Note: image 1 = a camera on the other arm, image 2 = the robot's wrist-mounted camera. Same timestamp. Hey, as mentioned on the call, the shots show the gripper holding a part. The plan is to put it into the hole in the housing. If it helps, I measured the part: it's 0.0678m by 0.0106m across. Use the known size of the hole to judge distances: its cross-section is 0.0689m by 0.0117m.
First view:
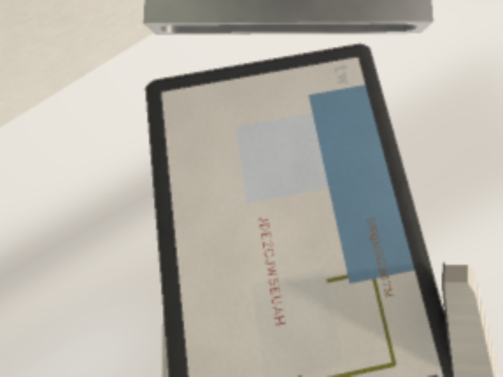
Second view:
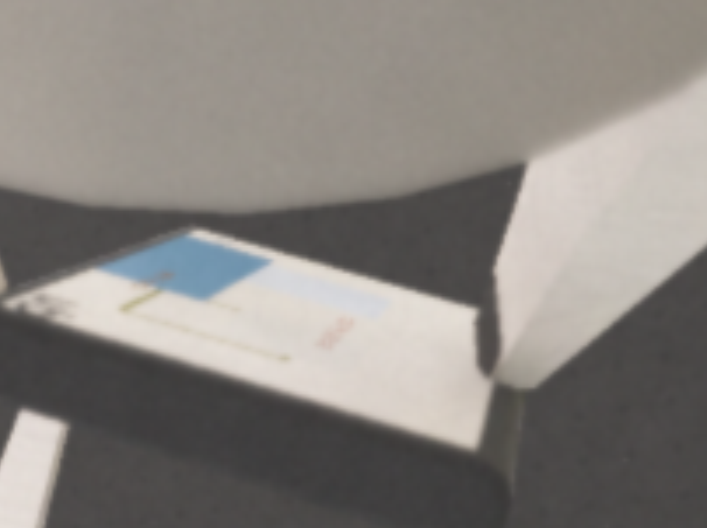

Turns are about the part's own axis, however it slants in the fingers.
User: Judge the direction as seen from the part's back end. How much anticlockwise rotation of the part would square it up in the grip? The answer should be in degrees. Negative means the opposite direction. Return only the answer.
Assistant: +16.0

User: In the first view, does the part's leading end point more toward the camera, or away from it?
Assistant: Away

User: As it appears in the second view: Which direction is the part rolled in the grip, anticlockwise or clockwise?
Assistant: Clockwise

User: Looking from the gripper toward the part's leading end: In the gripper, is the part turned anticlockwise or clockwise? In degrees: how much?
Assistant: Clockwise, 16.0 degrees

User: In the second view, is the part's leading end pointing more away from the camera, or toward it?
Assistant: Away
